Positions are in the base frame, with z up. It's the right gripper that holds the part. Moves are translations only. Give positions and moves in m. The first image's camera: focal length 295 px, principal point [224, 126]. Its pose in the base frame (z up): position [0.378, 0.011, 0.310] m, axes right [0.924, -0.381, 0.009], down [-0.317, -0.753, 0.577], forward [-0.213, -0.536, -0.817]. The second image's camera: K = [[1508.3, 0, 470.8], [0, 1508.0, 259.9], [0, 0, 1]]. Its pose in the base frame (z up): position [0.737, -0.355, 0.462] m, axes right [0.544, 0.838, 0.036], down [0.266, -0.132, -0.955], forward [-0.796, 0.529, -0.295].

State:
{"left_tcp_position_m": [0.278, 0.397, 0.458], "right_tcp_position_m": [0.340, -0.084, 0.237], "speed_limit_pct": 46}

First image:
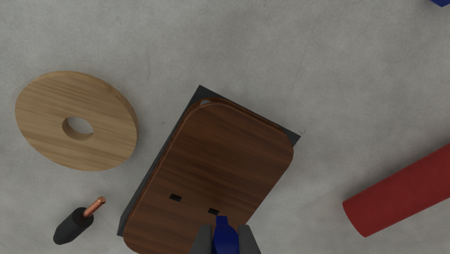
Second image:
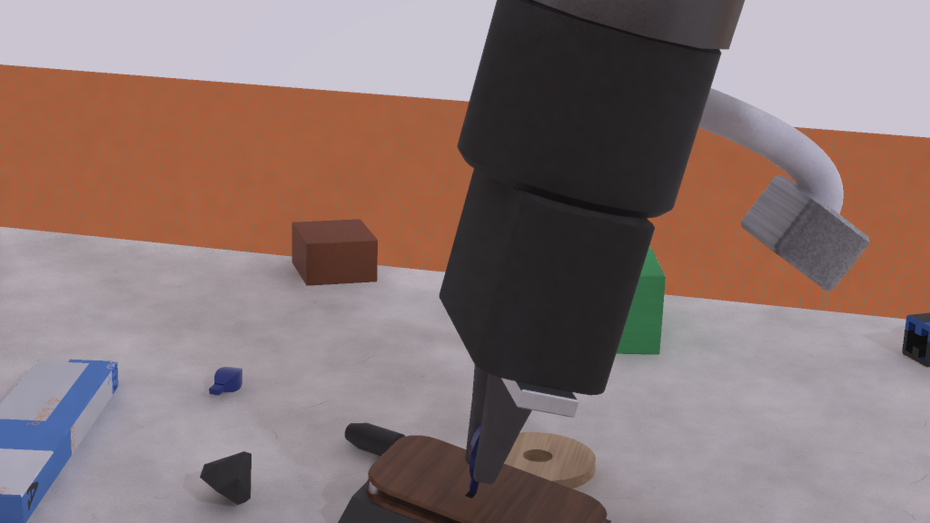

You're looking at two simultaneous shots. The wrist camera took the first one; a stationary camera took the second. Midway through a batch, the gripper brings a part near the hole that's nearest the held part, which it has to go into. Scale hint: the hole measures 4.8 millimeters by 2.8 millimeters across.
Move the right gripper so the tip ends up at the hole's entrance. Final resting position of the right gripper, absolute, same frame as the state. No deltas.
[0.337, -0.083, 0.234]
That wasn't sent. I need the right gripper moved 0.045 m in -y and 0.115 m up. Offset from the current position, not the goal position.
[0.000, -0.045, 0.115]
